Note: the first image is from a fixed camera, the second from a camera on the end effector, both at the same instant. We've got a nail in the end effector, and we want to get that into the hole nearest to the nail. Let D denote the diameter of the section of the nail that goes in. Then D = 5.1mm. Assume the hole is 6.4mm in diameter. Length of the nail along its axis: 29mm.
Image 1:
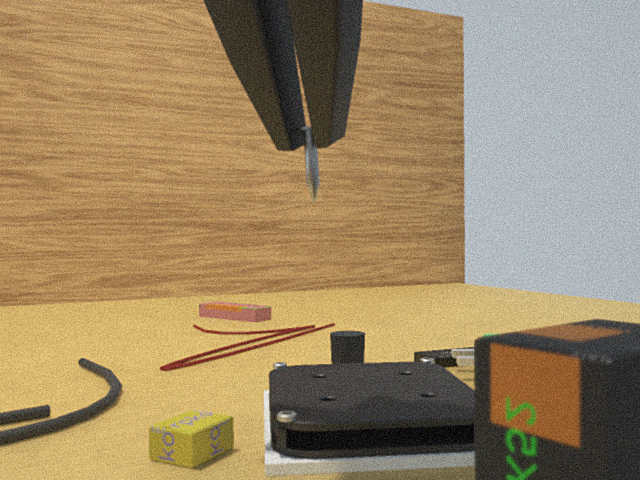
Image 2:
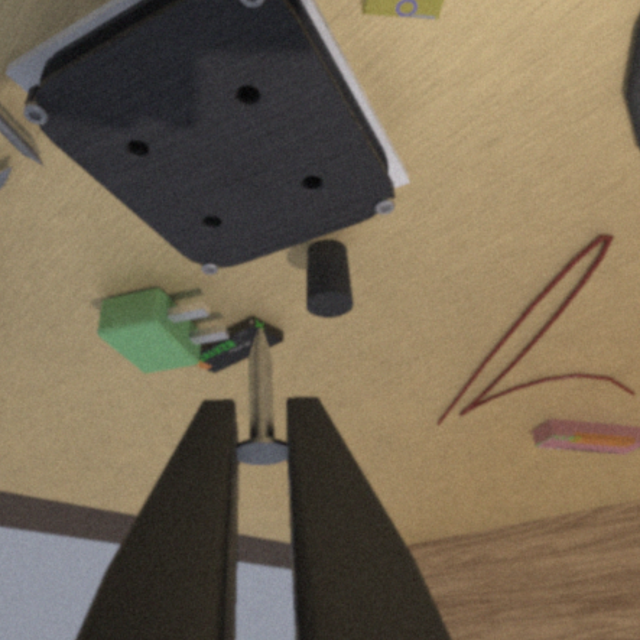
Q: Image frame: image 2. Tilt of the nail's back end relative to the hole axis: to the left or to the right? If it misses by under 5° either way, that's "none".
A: none
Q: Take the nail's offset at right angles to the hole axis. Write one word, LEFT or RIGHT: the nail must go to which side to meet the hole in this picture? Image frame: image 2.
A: LEFT
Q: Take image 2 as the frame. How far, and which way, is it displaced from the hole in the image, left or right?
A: 4 mm right
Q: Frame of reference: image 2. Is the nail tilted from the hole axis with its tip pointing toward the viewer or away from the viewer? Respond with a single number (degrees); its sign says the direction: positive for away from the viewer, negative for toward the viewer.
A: 3
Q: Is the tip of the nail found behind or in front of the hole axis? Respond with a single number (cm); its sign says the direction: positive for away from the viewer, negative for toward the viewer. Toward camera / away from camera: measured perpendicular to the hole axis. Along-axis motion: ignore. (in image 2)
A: -0.2
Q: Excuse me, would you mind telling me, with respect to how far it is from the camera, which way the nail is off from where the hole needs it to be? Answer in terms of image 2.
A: Too near the camera
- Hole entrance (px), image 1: (328, 398)
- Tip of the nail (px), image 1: (314, 202)
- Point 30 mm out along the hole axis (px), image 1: (327, 321)
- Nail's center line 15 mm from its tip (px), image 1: (311, 163)
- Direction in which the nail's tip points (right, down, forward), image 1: [0.06, 1.00, 0.05]
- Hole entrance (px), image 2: (248, 96)
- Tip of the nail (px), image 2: (260, 328)
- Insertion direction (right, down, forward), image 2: [0.00, -0.87, 0.50]
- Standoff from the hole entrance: 7.6 cm
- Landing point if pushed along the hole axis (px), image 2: (263, 90)
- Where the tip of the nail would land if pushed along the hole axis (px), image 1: (315, 398)
